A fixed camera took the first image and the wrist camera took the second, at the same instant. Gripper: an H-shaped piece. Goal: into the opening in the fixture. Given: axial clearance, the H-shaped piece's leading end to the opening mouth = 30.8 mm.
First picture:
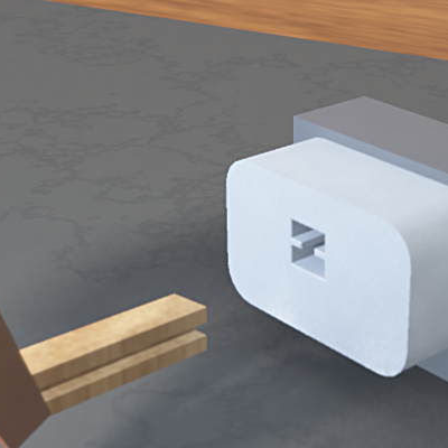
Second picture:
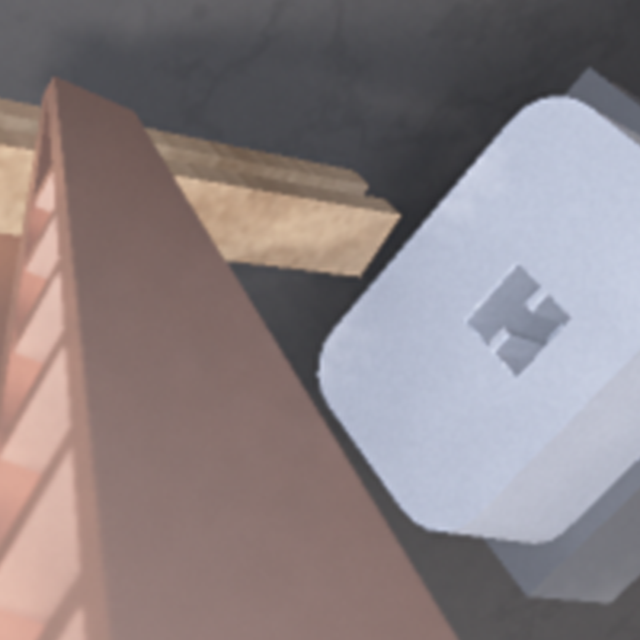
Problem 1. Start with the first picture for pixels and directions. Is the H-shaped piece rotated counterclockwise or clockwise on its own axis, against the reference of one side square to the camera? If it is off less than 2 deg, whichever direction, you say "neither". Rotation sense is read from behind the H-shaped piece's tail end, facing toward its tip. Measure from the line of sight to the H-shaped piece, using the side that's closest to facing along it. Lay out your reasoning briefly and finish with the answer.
Across its tip, its midline runs from [190, 300] to [190, 342]
Square to the camera, that would run from [181, 300] to [198, 343]
So it's rolled about 31° clockwise
Final answer: Clockwise
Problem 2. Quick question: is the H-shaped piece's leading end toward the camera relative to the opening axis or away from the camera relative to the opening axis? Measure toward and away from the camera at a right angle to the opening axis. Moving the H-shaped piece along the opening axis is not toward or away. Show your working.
The first picture: tip at [190, 321], opening at [307, 249]
The second picture: tip at [356, 222], opening at [515, 319]
Let g be the gap along the axis, d the offset away from the first picture's camera, and s the offset downward in the first picture
s ≈ 5.3 mm
In the first picture it looks 28.0 mm out along the axis: 0.8 g + 0.6 d - 0.01 s = 28.0
In the second picture it looks -5.1 mm across the axis (down is positive): -0.99 d + 0.12 s = -5.1
Solving: g = 30.7 mm, d = 5.8 mm
Final answer: Away
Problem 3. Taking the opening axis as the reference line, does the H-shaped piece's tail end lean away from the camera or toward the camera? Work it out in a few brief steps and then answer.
Tip at [190, 321]
30 mm back along its center line: [71, 368]
If it were straight, that would be at [62, 373]
The difference has a component of 8.9 px toward the camera
At about 2.29 px/mm, that's 8.9 / 2.29 = 3.9 mm
Its tail end leans asin(3.9 / 30) = 7° that way, so its tip points away from the camera
Final answer: Toward
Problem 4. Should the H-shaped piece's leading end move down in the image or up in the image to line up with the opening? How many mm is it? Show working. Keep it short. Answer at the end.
Tip at [190, 321], opening at [307, 249]
Gap along the axis ≈ 30.8 mm
Pushed straight in, it lands at [301, 277]
Its miss has a component of 23.7 px down in the image
Scale that way ≈ 4.47 px/mm
Offset = 23.7 / 4.47 = 5.3 mm
Final answer: Up, 5.3 mm
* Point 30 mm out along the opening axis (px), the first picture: [197, 291]
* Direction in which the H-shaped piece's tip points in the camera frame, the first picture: [0.62, -0.22, 0.75]
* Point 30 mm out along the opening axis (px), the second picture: [383, 274]
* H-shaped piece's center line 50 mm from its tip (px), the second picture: [41, 171]
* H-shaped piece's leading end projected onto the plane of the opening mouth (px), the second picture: [490, 272]
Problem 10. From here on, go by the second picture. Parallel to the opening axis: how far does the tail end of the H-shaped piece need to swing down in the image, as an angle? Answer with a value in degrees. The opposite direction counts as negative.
-7
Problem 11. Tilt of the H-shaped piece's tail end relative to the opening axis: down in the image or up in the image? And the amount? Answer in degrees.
Down, 7 deg
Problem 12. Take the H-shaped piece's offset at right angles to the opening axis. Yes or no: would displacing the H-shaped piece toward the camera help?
Yes
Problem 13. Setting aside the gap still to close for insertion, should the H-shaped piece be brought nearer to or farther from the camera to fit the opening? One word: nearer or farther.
nearer
